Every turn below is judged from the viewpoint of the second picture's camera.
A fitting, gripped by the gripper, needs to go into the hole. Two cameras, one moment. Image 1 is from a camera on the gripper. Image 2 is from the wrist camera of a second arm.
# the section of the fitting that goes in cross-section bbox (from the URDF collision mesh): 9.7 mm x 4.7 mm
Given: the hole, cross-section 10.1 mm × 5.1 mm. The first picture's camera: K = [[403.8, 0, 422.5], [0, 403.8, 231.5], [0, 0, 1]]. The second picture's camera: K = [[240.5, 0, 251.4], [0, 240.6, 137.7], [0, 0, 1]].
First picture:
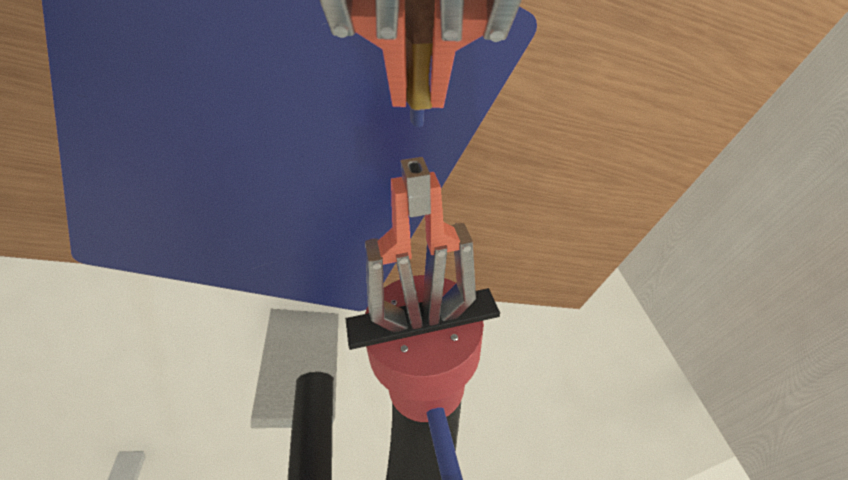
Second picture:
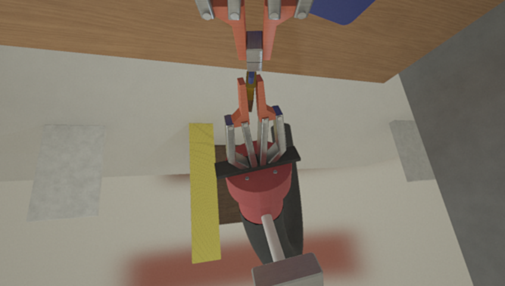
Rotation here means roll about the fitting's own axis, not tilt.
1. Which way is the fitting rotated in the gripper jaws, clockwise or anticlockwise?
Clockwise
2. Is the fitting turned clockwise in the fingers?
Yes
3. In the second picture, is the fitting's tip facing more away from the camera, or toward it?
Toward
